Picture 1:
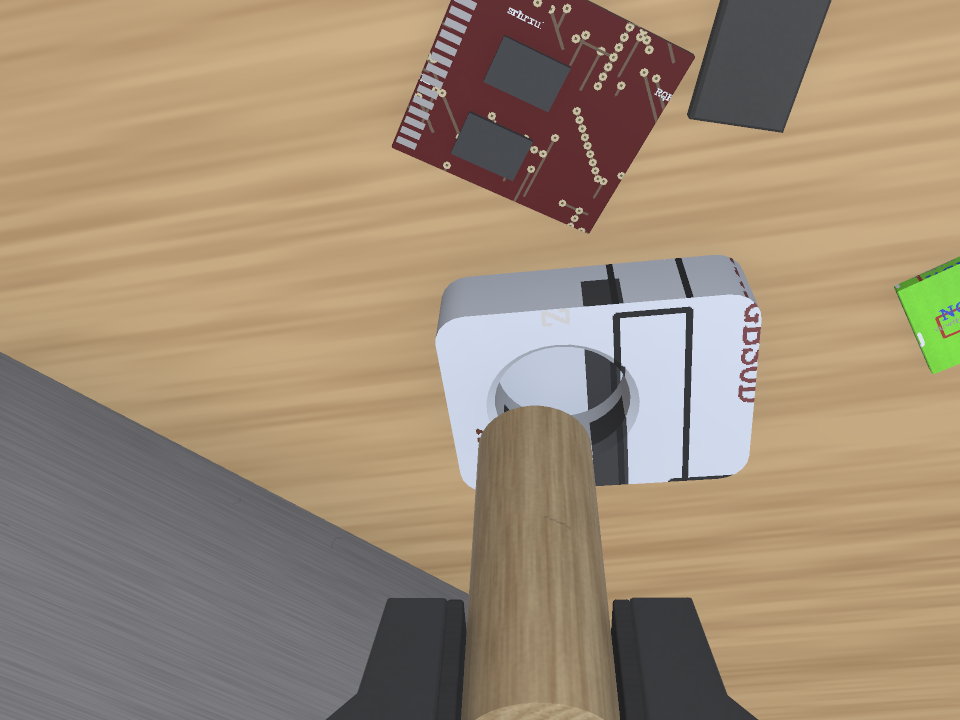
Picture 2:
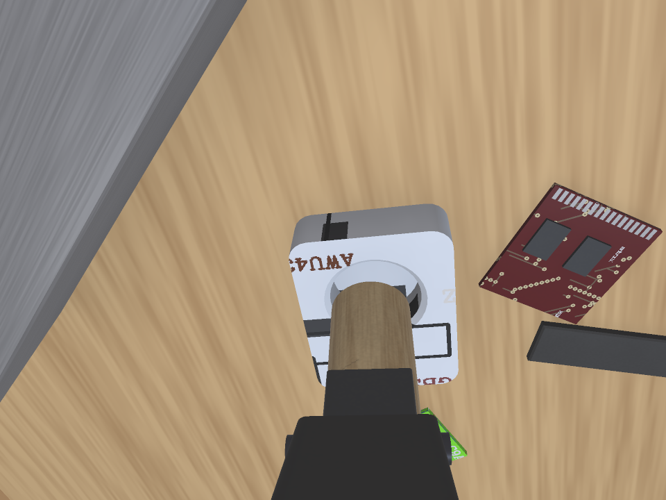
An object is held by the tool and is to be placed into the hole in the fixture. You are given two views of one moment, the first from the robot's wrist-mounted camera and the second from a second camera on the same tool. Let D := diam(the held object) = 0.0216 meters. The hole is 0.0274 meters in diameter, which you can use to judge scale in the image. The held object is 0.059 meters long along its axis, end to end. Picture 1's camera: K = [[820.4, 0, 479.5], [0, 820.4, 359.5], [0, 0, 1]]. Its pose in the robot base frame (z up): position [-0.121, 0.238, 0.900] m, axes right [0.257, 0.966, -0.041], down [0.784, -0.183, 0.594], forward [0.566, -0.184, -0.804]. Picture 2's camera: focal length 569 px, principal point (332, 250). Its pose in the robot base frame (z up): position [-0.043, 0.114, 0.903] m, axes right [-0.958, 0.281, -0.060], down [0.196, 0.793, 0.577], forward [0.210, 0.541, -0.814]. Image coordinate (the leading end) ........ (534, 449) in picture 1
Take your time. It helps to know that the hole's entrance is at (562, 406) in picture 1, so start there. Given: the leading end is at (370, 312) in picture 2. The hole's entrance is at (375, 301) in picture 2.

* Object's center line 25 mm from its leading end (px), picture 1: (536, 549)
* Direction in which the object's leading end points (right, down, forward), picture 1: [0.04, -0.58, 0.82]
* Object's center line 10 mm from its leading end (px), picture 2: (371, 337)
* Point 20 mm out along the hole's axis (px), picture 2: (375, 349)
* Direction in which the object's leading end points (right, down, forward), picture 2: [0.04, -0.58, 0.82]
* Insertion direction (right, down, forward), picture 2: [0.06, -0.58, 0.81]
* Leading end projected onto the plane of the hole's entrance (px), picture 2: (370, 286)
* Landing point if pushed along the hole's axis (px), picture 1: (533, 411)
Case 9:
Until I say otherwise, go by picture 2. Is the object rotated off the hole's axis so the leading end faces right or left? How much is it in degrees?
1.1 degrees left
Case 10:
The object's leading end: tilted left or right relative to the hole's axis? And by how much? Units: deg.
1.1 degrees left
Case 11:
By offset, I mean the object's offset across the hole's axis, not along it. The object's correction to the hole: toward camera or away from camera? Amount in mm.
Away from camera, 5.7 mm.
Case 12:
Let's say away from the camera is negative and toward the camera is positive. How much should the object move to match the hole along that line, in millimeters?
-5.7 mm
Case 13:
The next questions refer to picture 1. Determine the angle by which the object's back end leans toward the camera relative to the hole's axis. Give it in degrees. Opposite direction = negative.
1.1
